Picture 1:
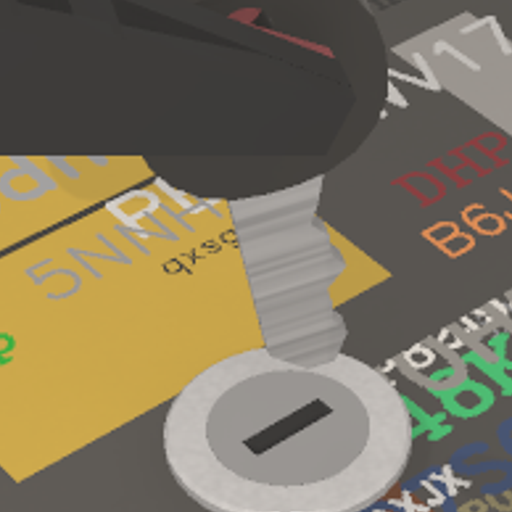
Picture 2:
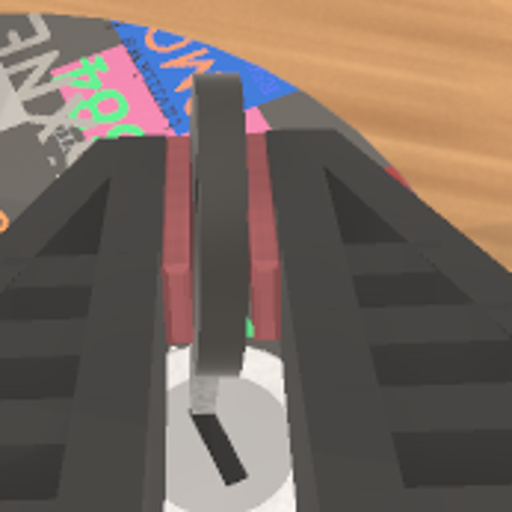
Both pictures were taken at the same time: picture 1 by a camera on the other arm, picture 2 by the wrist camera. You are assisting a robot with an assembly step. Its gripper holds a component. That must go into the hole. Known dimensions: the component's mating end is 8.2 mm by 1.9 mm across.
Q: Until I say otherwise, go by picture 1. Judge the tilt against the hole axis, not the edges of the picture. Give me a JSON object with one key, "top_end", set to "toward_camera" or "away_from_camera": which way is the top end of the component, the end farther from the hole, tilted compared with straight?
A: {"top_end": "toward_camera"}

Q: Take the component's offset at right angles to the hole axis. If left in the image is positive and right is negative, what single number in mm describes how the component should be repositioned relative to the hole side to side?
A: +2.8 mm

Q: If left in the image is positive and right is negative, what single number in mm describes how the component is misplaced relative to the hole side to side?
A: -2.8 mm

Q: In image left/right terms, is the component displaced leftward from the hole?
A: No

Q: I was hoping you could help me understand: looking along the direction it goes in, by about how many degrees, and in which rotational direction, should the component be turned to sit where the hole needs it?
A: 23° counterclockwise

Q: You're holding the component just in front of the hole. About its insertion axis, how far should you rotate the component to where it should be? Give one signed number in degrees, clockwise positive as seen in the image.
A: -23°

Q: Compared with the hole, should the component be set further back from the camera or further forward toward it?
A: Further forward

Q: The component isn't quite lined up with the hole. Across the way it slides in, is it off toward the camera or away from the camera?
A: away

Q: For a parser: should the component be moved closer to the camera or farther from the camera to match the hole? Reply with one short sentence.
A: It should be moved closer to the camera.

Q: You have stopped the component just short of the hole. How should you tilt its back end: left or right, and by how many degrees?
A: Right, 7°

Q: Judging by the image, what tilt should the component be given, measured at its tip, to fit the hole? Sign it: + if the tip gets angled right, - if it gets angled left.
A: -7°
